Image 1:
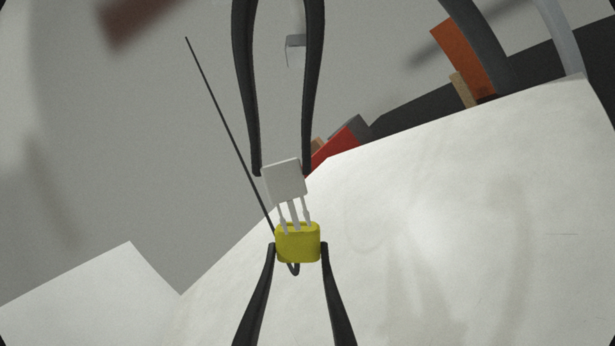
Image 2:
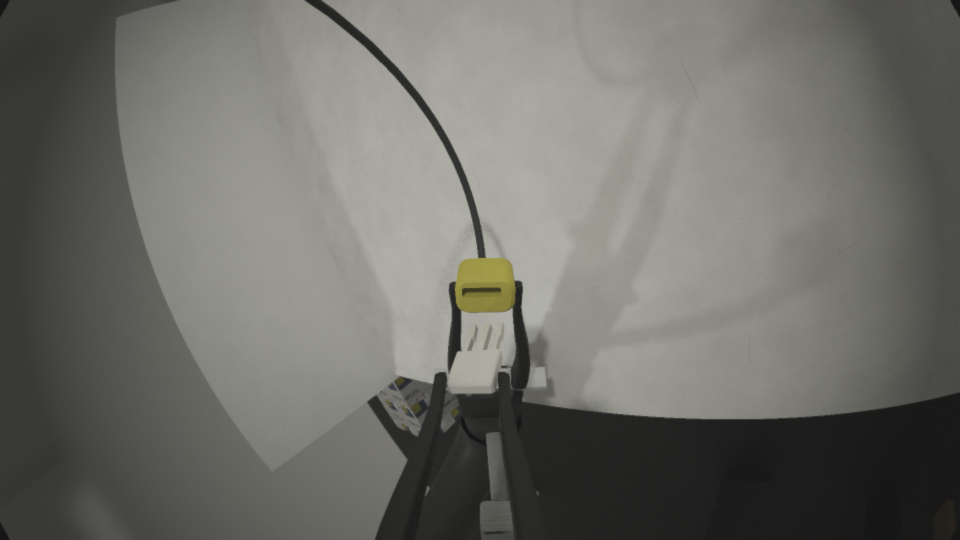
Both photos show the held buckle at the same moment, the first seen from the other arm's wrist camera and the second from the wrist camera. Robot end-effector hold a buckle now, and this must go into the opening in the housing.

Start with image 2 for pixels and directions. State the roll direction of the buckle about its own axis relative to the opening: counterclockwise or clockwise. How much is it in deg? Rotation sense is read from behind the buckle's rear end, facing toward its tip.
15° counterclockwise

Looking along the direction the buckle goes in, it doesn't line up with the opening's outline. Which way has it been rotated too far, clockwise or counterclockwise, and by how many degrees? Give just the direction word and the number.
counterclockwise 15
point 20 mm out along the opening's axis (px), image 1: (293, 196)

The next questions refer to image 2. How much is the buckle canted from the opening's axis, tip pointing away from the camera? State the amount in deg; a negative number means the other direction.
-6

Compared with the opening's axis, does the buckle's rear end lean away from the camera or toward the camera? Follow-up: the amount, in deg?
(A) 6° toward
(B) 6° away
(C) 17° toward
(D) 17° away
B
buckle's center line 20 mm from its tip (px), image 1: (289, 199)
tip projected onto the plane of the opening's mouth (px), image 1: (298, 235)

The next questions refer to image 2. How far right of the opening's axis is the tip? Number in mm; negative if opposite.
3.8

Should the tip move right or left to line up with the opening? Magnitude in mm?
3.8 mm left
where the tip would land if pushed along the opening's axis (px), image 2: (488, 320)
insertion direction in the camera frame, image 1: [0.03, 0.98, 0.17]
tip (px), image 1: (297, 229)
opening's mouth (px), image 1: (294, 224)
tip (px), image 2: (488, 325)
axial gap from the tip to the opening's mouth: 4.5 mm

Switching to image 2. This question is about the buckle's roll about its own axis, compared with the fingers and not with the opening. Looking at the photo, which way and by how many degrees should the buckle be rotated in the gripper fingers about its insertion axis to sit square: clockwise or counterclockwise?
clockwise, 16°

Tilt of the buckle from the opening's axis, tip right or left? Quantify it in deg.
11° right
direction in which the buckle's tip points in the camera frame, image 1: [0.23, 0.94, 0.25]

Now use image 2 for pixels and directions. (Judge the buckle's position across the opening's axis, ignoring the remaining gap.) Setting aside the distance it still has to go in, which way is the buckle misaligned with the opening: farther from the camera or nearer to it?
Farther
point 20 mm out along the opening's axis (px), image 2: (480, 316)
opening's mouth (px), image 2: (481, 292)

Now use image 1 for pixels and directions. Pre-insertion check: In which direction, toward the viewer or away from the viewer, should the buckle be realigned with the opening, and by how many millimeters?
Away from the viewer, 17.6 mm

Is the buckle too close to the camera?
Yes.
